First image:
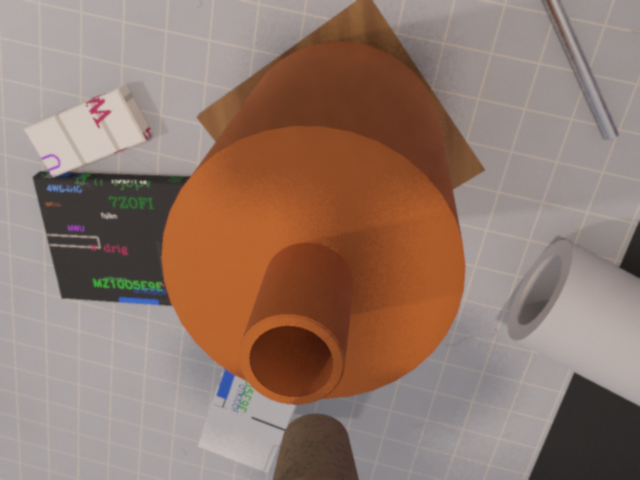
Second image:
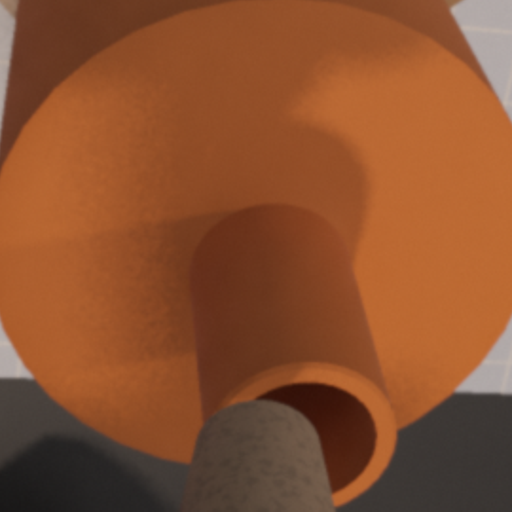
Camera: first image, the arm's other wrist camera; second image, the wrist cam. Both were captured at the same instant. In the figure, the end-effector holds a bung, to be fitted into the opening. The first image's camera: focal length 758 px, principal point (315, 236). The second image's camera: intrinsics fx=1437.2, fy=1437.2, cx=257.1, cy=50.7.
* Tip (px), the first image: (315, 440)
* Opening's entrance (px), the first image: (291, 362)
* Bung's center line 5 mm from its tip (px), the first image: (315, 462)
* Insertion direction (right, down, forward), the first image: [0.10, -0.41, 0.91]
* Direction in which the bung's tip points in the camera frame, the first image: [0.00, -0.42, 0.91]
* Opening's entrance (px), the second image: (301, 443)
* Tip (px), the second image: (257, 450)
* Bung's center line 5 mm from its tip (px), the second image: (257, 493)
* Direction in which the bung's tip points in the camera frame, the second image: [0.00, -0.42, 0.91]
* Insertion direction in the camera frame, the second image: [-0.10, -0.42, 0.90]
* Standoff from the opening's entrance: 0.95 cm
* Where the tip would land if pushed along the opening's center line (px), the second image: (247, 377)
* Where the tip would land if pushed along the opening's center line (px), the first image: (321, 403)

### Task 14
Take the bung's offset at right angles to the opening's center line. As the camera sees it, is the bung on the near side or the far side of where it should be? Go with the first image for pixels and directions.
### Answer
the far side

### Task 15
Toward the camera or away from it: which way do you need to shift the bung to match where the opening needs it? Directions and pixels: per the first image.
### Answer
Toward

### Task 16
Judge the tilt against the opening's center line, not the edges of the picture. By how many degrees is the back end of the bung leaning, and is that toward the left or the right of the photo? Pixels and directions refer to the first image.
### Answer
6°, toward the right.

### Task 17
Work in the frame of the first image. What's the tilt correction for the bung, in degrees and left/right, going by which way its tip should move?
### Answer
6° right

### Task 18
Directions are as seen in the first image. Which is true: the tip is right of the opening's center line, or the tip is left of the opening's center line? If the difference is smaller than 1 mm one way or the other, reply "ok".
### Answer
Right

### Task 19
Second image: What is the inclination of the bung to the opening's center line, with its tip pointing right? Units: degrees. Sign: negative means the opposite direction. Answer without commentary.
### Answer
+5

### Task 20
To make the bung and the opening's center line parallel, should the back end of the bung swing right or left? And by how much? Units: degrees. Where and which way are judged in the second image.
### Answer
Right, 5 deg
